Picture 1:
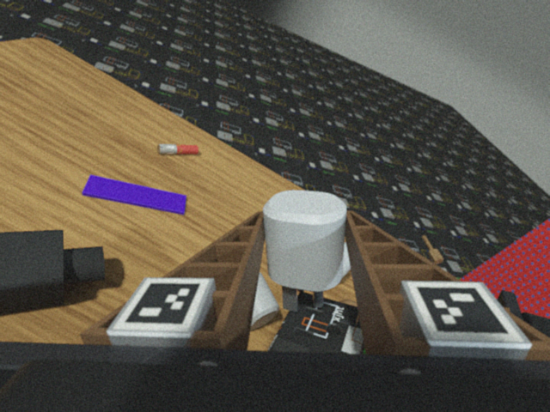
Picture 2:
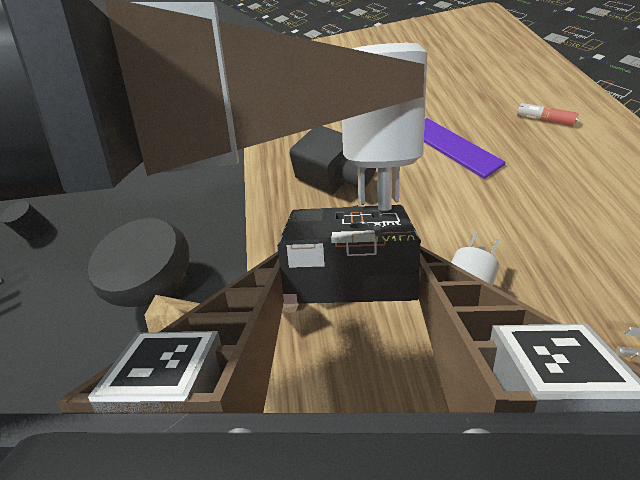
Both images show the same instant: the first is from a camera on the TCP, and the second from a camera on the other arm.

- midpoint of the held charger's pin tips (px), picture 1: (305, 302)
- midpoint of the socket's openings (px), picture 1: (320, 325)
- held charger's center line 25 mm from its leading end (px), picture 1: (304, 256)
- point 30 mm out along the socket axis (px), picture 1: (322, 267)
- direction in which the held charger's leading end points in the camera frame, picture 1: [0.05, 0.90, 0.43]
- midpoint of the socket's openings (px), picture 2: (358, 219)
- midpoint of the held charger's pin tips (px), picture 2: (381, 205)
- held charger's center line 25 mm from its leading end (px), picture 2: (381, 134)
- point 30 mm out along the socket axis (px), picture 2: (355, 127)
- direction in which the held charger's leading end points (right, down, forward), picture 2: [0.06, 0.93, 0.37]
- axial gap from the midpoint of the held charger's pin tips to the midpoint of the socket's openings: 2 mm
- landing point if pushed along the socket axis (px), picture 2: (381, 209)
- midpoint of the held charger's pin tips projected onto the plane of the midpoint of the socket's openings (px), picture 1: (305, 304)

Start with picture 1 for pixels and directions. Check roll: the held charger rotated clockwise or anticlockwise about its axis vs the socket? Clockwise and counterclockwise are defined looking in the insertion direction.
anticlockwise

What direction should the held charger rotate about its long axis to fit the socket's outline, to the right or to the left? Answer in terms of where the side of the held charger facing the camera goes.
left

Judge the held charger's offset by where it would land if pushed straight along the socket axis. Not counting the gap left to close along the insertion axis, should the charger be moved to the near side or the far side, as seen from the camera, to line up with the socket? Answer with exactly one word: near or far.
near

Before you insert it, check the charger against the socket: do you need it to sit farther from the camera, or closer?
Closer
